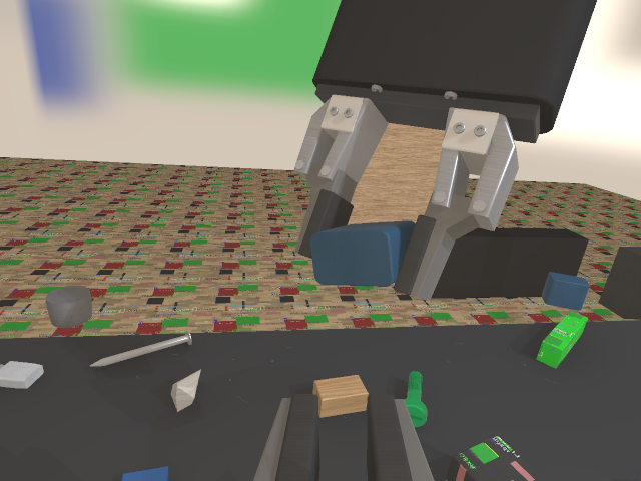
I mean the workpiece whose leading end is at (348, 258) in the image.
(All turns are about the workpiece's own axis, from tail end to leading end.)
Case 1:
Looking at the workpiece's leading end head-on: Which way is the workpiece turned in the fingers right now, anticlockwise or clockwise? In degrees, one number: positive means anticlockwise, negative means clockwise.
+18
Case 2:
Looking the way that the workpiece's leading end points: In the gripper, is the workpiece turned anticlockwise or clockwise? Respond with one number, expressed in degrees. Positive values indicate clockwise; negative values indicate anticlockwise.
+18
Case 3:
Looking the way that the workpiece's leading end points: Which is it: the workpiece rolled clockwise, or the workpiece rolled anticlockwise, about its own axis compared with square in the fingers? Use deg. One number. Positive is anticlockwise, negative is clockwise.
-18
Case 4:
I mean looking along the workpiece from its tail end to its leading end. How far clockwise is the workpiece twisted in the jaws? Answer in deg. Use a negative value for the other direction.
+18
